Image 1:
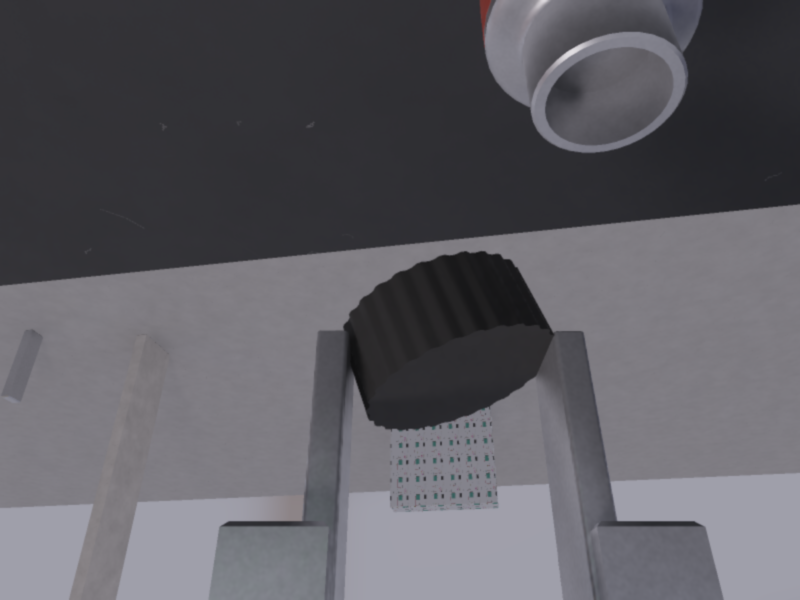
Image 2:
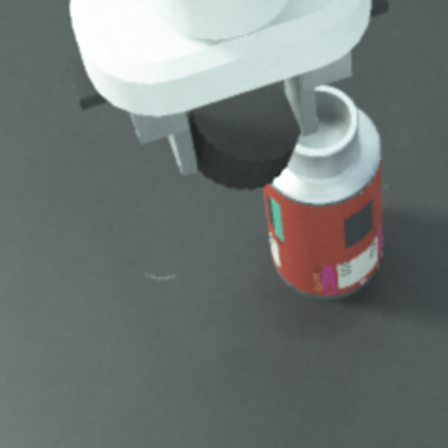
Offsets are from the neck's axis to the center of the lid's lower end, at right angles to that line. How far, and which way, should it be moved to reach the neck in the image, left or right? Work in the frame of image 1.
38.9 mm right

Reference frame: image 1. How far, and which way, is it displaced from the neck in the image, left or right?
38.9 mm left

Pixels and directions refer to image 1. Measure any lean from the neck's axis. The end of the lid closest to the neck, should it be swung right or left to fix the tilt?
It should be swung right.

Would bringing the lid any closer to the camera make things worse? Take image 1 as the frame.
No

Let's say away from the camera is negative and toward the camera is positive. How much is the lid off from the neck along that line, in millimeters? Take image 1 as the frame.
-11.4 mm

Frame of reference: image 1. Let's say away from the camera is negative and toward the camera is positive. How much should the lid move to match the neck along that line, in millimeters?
+11.4 mm
